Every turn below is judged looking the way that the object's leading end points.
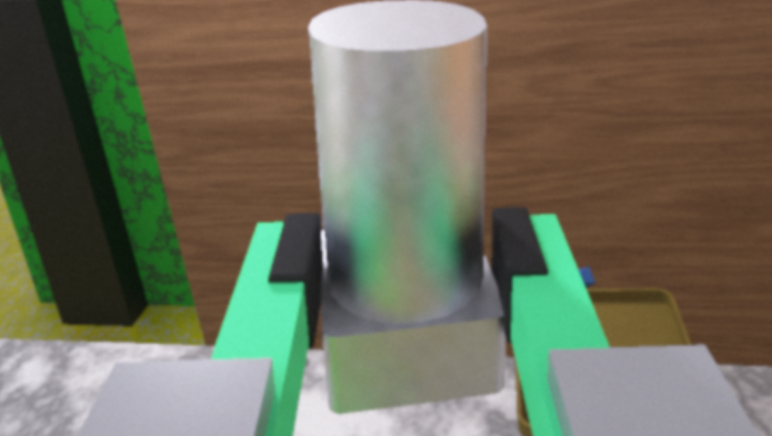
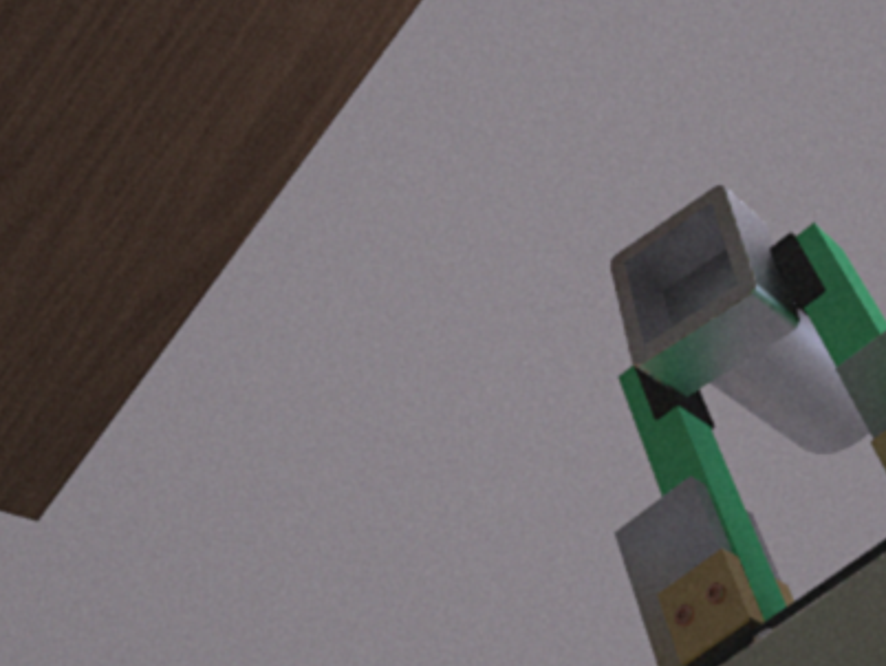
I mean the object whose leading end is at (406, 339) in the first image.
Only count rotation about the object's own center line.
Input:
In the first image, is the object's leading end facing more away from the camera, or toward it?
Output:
Away
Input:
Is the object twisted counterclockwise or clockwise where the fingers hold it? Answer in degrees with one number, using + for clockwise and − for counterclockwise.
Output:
-7
